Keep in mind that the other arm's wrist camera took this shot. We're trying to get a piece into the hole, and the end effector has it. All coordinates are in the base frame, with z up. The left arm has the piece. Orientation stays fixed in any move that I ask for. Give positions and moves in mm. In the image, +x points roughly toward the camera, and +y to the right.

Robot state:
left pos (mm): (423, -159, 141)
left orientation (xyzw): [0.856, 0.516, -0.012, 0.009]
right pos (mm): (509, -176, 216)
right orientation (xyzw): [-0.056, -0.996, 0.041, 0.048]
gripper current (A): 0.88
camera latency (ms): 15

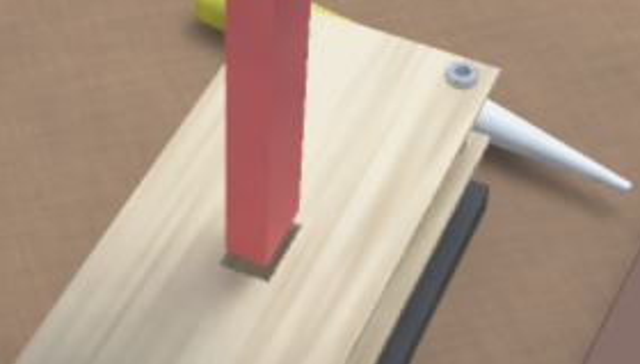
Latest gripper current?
0.88 A
